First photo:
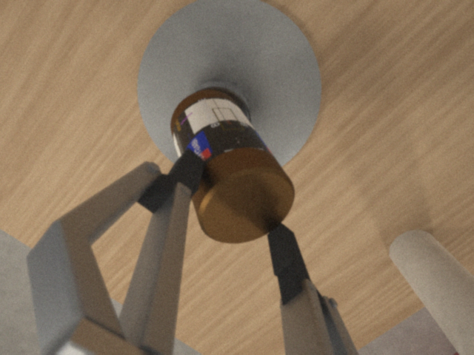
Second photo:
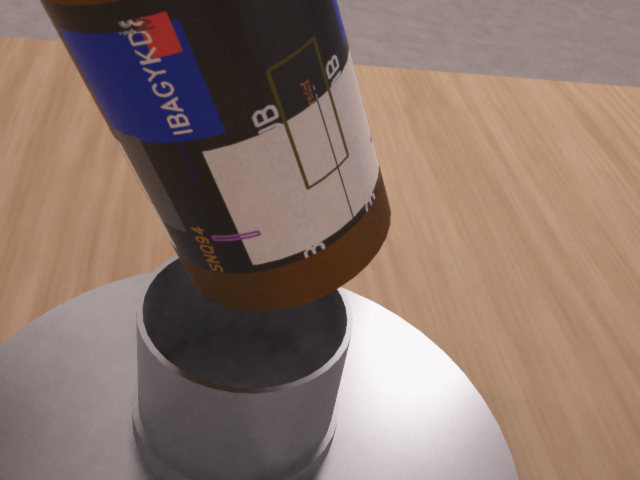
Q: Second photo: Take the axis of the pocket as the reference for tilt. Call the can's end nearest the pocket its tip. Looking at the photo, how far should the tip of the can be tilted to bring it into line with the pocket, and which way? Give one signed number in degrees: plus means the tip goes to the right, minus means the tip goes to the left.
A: -22.6°
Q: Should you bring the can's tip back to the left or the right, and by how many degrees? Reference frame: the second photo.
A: The left, 22.6°
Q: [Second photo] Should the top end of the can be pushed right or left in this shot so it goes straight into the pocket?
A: Right.
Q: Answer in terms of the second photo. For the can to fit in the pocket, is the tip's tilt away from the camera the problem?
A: Yes
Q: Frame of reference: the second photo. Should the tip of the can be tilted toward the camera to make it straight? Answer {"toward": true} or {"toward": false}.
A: {"toward": true}
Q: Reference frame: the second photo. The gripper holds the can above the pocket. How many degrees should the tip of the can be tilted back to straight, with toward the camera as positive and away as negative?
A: +4.2°
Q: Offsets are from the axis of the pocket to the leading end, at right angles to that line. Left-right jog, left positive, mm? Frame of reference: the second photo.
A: 9.1 mm
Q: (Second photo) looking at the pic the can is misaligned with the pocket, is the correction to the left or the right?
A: to the left
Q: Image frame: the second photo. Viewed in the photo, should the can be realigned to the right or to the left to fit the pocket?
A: Left
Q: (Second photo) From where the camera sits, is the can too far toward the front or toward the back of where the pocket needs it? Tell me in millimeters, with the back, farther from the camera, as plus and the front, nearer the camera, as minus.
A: +0.8 mm
